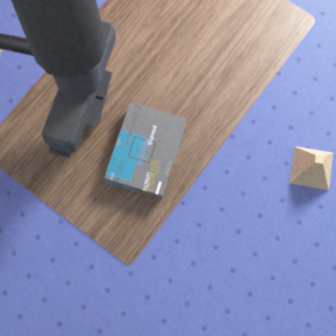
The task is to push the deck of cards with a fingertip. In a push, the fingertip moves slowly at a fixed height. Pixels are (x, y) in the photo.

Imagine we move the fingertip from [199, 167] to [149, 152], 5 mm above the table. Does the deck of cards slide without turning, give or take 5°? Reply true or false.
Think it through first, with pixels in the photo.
In the photo, it goes mostly left.
The center of mass is at [146, 150].
The push's line passes through the center of mass.
Pushing left, through the center of mass, slides it with almost no turn.
Answer: true
